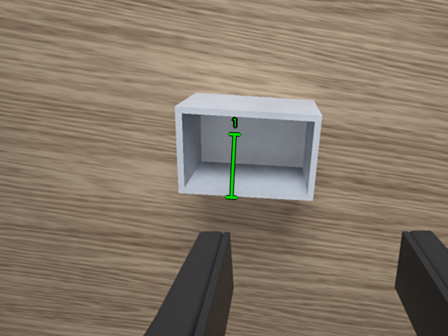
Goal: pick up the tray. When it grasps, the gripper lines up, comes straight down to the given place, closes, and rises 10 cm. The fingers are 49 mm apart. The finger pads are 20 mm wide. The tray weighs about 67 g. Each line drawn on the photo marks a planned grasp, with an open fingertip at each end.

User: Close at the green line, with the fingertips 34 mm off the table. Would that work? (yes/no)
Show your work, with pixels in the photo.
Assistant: Open fingertips: (231, 197) and (234, 134)
Way in: clear.
The fingers overlap it by 21 mm from their tips.
Width at the pads: 4 mm
Once gripped, the pads press on it head-on.
Weight: about 67 g
Center of mass: (251, 141), 30 mm horizontally from the middle of where it's gripped
The pads can hold that.
Answer: yes
